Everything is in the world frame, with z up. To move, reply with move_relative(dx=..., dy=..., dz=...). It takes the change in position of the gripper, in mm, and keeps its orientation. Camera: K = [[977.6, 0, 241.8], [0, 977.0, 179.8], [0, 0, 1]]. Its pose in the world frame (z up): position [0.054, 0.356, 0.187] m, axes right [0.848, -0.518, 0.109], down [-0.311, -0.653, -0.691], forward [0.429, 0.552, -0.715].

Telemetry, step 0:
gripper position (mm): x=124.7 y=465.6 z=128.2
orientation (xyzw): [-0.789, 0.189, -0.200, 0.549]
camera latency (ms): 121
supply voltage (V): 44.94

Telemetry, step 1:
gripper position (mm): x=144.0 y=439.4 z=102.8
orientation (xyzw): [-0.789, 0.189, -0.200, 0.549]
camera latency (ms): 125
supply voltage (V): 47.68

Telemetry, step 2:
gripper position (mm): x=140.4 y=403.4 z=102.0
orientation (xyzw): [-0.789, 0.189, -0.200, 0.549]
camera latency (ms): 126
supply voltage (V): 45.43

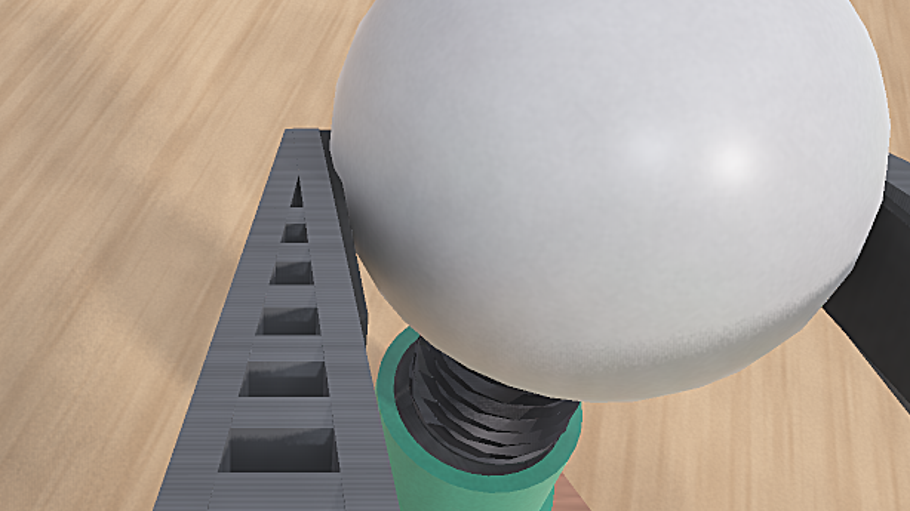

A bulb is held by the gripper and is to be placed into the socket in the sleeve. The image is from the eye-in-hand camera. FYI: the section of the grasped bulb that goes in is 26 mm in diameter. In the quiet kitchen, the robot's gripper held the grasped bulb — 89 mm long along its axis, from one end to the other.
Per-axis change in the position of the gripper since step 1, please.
x=-3.6 y=-36.0 z=-0.8
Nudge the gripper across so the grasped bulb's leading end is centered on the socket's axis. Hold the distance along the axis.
move_relative(dx=-1.0, dy=0.6, dz=-0.1)
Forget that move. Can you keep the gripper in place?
move_relative(dx=0.0, dy=0.0, dz=0.0)
